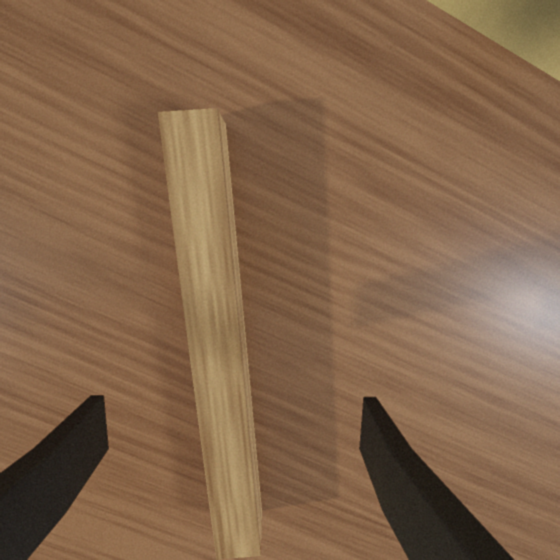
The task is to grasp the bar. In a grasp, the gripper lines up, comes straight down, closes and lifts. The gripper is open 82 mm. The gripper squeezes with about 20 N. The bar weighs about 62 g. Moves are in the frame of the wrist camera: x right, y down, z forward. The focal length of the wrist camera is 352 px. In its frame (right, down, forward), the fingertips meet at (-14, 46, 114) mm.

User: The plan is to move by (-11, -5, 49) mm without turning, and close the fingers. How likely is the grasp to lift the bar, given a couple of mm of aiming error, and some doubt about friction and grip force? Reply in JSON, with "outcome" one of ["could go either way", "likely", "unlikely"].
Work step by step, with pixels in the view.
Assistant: Open fingertips: (134, 369) and (313, 370)
Their height above the table: 9 mm
Way in: clear.
The fingers overlap it by 16 mm from their tips.
Width at the pads: 22 mm
Once gripped, the pads press on it head-on.
Weight: about 62 g
Center of mass: (220, 353), 9 mm horizontally from the middle of where it's gripped
The pads can hold that.
Answer: {"outcome": "likely"}

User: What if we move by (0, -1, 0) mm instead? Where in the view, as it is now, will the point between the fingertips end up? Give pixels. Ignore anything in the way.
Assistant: (235, 420)

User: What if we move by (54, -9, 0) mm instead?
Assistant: (402, 394)
